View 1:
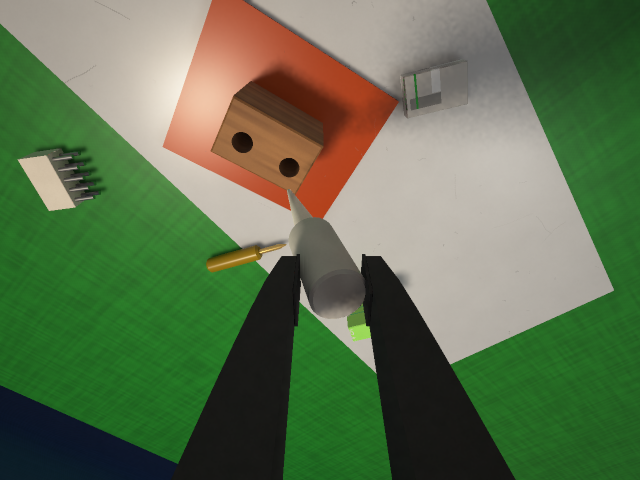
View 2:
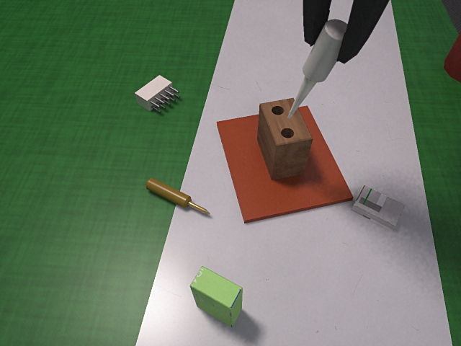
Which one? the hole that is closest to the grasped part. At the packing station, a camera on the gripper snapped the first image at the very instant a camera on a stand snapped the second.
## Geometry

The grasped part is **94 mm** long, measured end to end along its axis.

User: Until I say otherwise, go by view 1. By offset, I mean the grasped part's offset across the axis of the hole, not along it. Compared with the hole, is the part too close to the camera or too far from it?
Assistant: Too far
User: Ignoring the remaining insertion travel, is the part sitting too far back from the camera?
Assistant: Yes.
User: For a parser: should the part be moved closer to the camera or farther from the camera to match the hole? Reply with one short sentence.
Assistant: It should be moved closer to the camera.
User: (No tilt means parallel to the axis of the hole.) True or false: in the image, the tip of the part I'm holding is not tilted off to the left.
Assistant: False
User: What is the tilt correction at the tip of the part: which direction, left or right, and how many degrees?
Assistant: Right, 12.6°
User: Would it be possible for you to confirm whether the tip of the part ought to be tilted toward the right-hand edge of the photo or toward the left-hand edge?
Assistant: It ought to be tilted toward the right-hand edge.
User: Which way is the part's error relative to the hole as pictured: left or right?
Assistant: Right
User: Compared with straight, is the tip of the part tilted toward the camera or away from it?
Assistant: The tip is tilted 6.5° away from the camera.
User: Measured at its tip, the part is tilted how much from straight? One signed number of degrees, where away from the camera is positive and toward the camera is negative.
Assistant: +6.5°
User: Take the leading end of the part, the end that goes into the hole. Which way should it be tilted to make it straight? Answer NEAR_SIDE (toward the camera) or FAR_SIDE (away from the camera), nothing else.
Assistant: NEAR_SIDE
